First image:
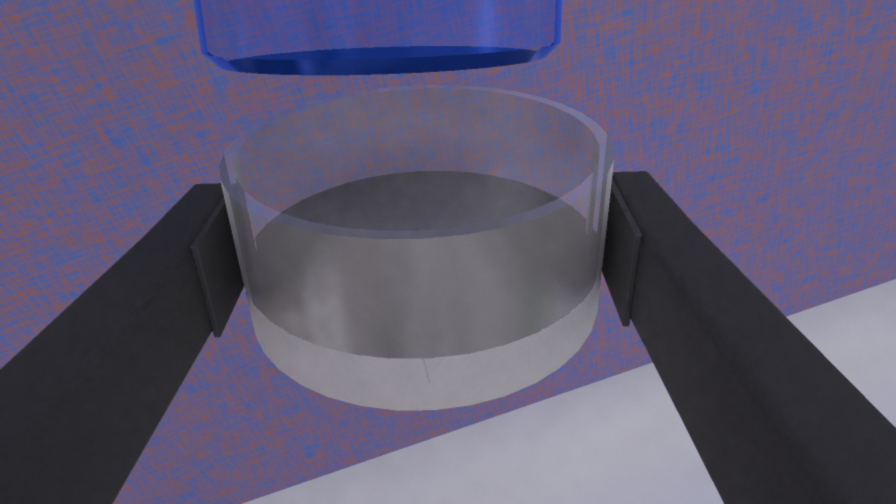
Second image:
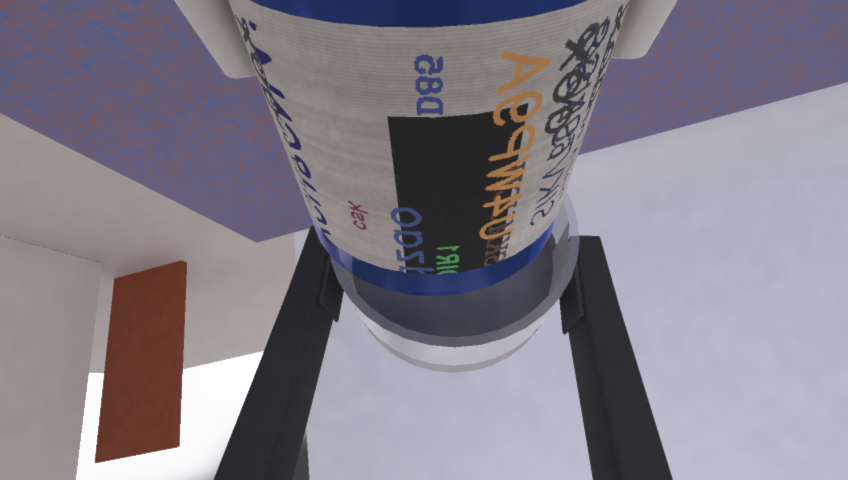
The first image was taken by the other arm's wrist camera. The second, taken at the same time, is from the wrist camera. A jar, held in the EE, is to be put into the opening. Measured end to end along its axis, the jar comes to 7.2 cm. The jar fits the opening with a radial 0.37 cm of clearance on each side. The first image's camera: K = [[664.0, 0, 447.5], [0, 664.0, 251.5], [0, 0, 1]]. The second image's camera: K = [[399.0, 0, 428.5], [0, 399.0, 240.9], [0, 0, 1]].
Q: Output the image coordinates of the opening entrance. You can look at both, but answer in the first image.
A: (417, 143)
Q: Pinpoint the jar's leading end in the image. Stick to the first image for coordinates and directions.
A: (385, 57)
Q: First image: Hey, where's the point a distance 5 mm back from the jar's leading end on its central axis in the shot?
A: (383, 23)
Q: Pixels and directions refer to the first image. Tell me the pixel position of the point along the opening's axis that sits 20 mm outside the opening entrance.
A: (411, 21)
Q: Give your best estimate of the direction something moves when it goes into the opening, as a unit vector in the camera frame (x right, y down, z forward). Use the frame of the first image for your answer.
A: [0.03, 0.85, 0.52]
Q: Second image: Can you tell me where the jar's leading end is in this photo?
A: (433, 198)
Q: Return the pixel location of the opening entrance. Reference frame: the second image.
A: (451, 222)
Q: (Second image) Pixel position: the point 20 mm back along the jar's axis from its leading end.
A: (432, 122)
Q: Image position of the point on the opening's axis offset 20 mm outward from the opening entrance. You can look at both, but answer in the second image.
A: (452, 175)
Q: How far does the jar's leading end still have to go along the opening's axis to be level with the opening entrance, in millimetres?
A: 15.4 mm
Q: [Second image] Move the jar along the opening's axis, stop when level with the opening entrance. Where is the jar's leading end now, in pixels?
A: (435, 232)
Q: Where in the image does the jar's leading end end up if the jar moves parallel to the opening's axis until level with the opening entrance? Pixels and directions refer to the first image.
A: (392, 151)
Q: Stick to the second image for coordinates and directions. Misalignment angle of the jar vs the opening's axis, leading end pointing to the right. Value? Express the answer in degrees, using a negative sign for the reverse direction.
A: -1
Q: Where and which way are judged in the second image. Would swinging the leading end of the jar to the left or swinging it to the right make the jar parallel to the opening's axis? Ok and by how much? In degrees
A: 1° right
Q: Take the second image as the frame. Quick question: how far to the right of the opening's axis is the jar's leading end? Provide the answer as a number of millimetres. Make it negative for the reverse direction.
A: -4.3
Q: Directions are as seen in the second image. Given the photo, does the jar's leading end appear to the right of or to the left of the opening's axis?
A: left
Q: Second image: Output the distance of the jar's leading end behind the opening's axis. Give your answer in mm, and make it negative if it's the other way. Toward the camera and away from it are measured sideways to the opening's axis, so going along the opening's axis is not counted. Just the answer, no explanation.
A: -3.0
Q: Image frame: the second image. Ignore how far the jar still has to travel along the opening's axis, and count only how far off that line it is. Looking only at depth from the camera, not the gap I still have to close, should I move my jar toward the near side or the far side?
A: Toward the far side.
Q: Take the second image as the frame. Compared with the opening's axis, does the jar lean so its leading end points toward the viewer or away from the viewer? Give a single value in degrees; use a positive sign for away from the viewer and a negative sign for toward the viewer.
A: -10
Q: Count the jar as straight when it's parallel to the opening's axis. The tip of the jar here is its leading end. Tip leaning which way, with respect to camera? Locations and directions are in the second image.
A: Toward the camera.
